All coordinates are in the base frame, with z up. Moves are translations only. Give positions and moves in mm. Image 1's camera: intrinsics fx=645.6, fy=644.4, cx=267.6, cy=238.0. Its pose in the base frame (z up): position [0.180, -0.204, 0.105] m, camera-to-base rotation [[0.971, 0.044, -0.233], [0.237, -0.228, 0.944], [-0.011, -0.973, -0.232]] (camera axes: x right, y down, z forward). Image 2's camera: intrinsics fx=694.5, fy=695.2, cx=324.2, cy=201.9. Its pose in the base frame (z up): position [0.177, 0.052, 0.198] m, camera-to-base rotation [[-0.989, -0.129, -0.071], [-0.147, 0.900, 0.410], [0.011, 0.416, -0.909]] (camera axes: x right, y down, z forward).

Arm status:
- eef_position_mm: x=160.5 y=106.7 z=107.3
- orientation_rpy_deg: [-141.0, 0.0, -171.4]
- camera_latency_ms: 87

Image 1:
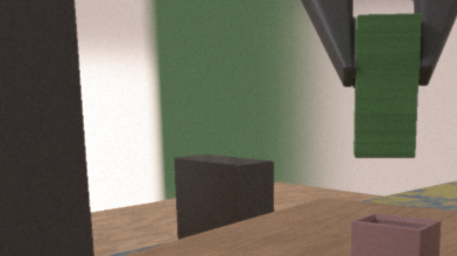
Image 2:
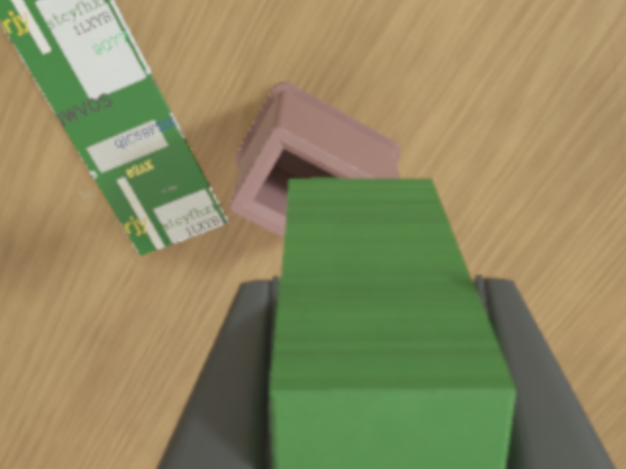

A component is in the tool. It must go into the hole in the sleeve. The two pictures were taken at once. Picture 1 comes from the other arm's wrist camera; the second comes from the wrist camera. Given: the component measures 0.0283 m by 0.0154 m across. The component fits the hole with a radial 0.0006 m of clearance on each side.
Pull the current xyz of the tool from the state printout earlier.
x=160.5 y=106.7 z=107.3
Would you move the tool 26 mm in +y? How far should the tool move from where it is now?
x=0.0 y=26.0 z=0.0
